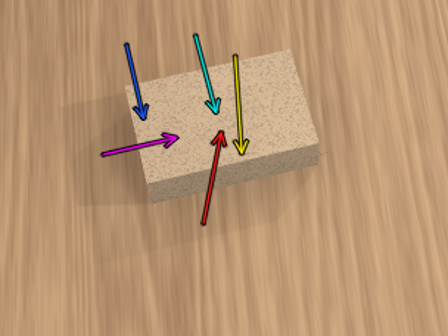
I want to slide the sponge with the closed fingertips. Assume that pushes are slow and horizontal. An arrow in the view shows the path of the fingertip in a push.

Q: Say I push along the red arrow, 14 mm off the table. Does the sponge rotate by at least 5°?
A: No.

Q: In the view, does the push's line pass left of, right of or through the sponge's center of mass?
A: Through it

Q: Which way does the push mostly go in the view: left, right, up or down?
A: up
